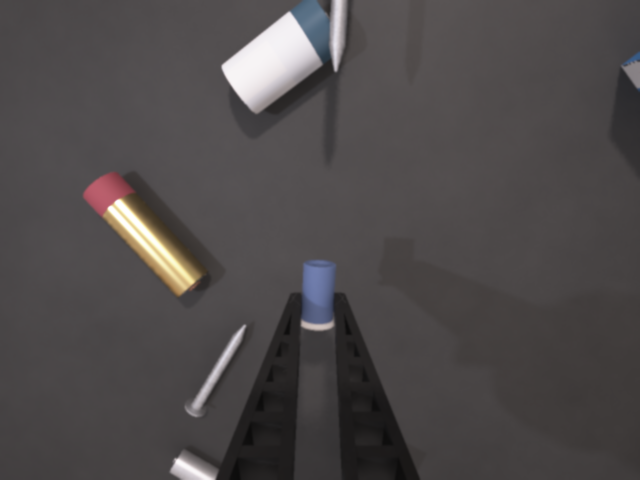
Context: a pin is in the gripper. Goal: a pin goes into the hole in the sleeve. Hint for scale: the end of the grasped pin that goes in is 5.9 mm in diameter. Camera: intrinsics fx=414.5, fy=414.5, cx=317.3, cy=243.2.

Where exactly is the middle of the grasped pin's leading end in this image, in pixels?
(335,71)

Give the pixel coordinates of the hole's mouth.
(319,263)

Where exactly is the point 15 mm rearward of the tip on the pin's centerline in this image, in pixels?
(338,26)

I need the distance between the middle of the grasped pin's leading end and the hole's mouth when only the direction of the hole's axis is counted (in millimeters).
70.6 mm

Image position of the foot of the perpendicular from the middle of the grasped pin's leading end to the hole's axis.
(330,69)

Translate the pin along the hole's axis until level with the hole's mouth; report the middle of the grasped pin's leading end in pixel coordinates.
(325,261)

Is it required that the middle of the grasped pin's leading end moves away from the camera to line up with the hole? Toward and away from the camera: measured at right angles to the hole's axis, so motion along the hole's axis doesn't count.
No

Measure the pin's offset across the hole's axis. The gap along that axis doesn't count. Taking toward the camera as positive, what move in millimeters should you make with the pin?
3.6 mm

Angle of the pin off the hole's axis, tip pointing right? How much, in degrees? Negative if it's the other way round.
0.0
